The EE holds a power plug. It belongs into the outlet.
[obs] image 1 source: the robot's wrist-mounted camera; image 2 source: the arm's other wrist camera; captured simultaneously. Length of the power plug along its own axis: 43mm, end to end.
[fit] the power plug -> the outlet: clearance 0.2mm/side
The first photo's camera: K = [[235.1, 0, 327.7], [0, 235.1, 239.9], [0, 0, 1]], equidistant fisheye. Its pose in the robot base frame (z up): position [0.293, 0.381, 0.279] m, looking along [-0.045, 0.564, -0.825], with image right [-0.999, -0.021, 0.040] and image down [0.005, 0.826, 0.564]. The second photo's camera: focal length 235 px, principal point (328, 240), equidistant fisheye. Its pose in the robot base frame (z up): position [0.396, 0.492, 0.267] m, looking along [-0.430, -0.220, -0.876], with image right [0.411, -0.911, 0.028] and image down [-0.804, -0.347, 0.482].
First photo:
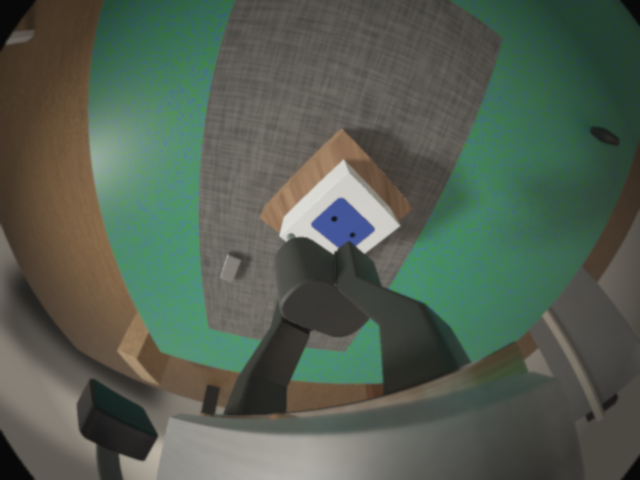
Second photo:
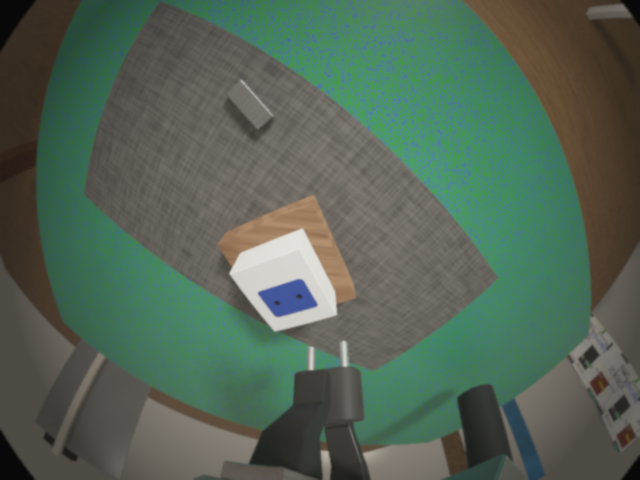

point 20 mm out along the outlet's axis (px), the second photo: (284, 319)
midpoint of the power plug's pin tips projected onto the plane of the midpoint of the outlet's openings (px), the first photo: (309, 201)
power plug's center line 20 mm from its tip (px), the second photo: (327, 379)
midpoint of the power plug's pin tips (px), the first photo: (306, 247)
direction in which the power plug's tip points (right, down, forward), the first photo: [-0.25, -0.48, 0.84]
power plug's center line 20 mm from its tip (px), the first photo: (315, 272)
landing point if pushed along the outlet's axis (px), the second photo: (325, 286)
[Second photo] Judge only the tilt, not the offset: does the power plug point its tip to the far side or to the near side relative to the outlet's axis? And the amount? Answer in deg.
13° to the near side
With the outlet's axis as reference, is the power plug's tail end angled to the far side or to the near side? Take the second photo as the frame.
far side
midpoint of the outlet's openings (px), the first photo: (343, 227)
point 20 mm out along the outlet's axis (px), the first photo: (346, 243)
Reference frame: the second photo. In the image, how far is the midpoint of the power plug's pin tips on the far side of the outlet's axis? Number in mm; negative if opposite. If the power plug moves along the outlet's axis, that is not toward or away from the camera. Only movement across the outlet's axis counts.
-16.3
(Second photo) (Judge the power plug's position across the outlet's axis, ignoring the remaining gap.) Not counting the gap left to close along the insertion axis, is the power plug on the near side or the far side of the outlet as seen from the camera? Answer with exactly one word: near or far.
near
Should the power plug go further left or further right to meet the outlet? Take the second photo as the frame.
left
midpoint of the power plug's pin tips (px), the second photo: (326, 345)
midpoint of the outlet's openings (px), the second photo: (287, 299)
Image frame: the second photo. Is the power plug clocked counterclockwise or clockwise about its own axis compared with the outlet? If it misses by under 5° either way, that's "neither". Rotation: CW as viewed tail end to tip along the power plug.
neither
